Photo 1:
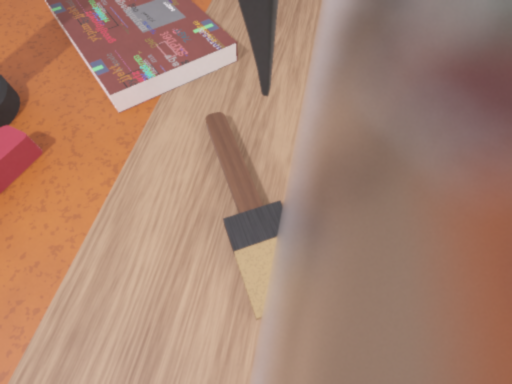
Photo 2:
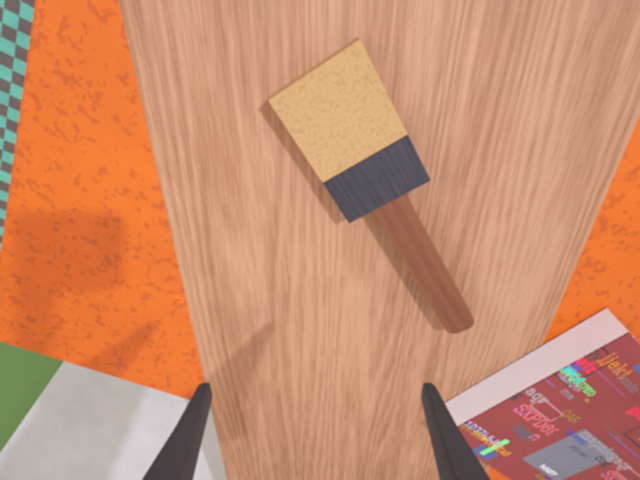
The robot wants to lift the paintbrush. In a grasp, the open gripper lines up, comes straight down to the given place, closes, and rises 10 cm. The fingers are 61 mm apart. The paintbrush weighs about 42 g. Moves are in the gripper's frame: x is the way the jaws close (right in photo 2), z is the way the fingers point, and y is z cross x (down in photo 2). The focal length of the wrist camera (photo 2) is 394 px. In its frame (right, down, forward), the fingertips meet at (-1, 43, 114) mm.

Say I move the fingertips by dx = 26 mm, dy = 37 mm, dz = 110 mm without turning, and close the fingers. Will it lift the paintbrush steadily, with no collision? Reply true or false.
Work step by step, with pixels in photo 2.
Open fingertips: (309, 269) and (415, 269)
Their height above the table: 4 mm
Way in: a finger hits the paintbrush at (417, 281).
Answer: false

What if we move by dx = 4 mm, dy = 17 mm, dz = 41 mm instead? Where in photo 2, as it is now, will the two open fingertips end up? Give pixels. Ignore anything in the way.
(251, 330) and (403, 330)

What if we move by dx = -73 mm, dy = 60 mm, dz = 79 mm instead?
(124, 337) and (237, 337)

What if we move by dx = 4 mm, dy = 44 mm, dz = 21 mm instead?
(249, 417) and (404, 417)

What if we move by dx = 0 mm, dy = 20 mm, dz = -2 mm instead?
(218, 435) and (414, 435)

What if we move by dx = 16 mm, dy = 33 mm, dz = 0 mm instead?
(272, 454) and (454, 454)

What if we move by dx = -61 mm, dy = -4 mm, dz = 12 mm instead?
(21, 347) and (219, 348)

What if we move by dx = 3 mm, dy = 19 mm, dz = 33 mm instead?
(245, 348) and (403, 348)

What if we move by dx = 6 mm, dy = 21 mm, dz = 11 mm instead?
(243, 402) and (422, 402)
